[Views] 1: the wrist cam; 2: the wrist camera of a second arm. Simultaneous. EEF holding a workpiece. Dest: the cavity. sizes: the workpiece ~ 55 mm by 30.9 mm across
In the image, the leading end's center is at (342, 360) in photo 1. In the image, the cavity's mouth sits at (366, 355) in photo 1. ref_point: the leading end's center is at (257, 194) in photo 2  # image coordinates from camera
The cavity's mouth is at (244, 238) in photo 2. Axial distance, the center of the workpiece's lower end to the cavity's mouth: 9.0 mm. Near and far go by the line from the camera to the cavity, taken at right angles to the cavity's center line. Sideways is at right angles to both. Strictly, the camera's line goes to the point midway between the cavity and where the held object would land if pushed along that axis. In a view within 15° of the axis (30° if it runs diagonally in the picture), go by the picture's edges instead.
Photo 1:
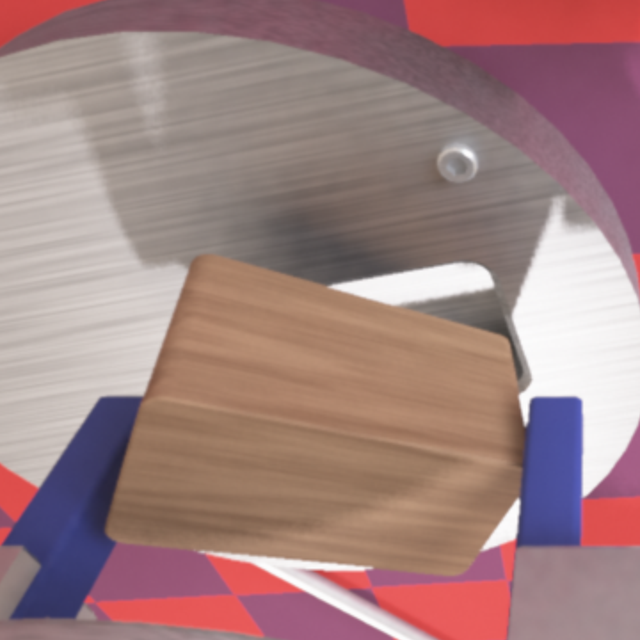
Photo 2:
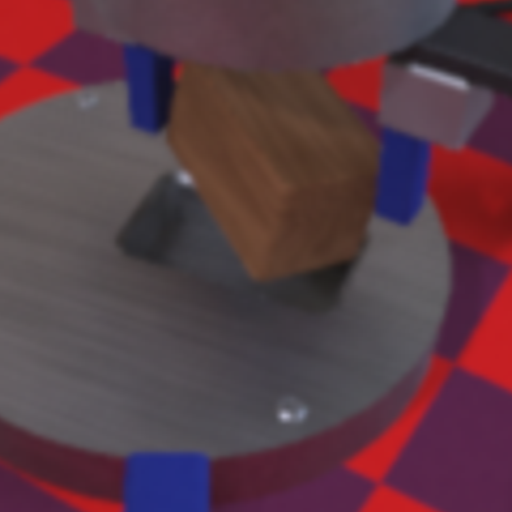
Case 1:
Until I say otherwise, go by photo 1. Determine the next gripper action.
Swing the workpiece's tail end 8° to the left and 5° further from the camera, pivoting on its leading end. Twist it 41° anticlockwise, as seen from its tail end. Move the workpiece 4 mm to the right and 7 mm further from the camera. Then push it straight in.
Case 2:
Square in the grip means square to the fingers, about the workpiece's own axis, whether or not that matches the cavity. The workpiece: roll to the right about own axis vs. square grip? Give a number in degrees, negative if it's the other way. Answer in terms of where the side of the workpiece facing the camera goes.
31
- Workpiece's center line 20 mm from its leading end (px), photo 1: (337, 443)
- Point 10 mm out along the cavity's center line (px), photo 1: (356, 392)
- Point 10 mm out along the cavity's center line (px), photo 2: (246, 209)
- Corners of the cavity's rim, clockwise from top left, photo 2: (169, 172), (366, 230), (328, 312), (116, 246)
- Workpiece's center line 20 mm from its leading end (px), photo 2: (275, 138)
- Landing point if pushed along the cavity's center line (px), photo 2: (255, 220)
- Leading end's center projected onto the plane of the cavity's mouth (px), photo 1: (352, 327)
